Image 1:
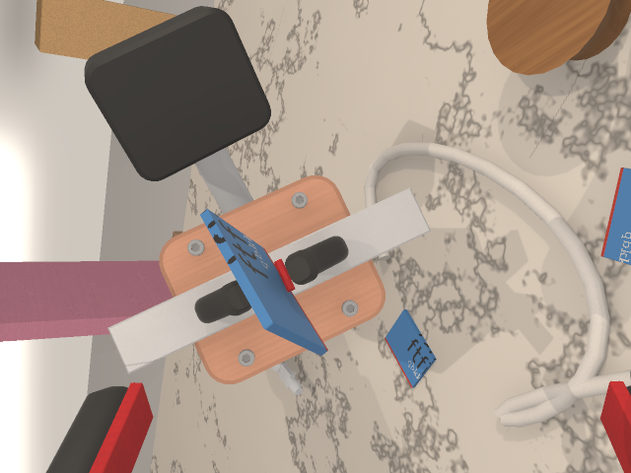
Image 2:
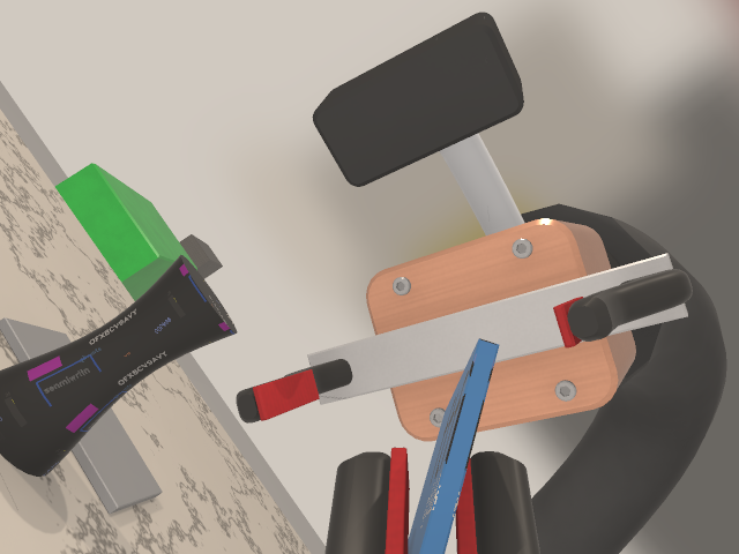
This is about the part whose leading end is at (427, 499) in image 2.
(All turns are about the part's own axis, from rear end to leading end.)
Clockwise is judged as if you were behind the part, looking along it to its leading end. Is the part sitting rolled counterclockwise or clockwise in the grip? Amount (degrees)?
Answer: clockwise, 17 degrees
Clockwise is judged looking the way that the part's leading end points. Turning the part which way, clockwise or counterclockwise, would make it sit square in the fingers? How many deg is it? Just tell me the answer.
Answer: counterclockwise, 17 degrees
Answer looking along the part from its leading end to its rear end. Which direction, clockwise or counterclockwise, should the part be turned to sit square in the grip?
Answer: clockwise
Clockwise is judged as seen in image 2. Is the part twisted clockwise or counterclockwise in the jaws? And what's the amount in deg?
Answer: clockwise, 17 degrees
